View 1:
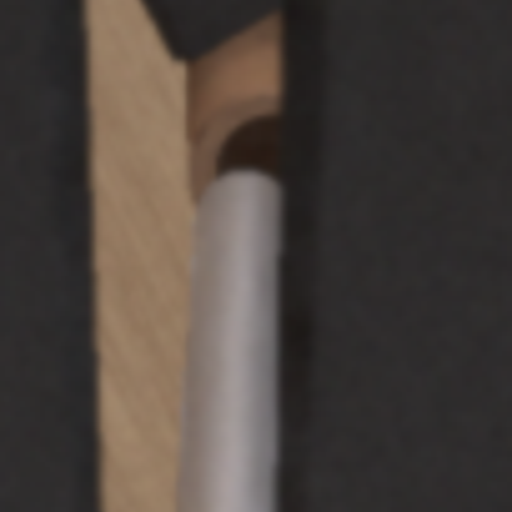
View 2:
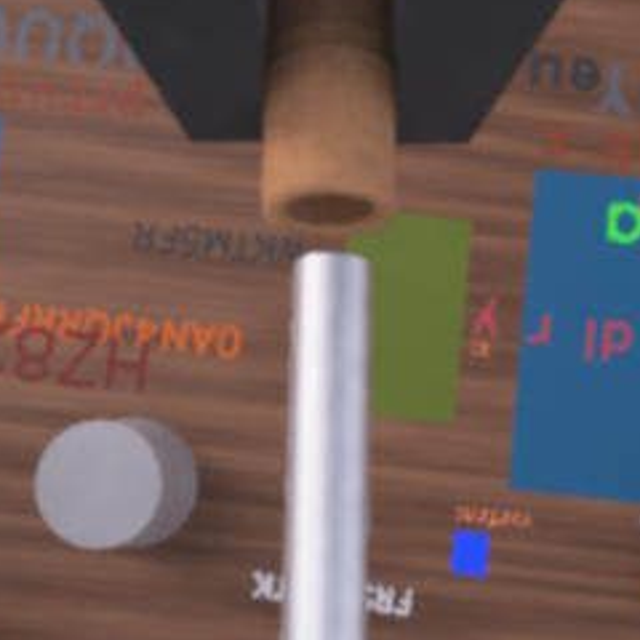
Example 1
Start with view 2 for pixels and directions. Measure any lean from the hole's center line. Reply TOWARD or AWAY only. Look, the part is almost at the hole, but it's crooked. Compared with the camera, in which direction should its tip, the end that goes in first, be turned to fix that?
AWAY
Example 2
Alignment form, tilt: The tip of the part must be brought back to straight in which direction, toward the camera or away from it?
The tip must be brought back 2.1° away from the camera.
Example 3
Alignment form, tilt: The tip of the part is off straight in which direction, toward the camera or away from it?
The tip is off straight by 2.1° toward the camera.
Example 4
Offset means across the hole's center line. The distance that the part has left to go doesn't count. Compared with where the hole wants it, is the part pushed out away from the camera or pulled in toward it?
Pushed out
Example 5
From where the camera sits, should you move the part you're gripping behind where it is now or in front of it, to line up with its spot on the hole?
In front
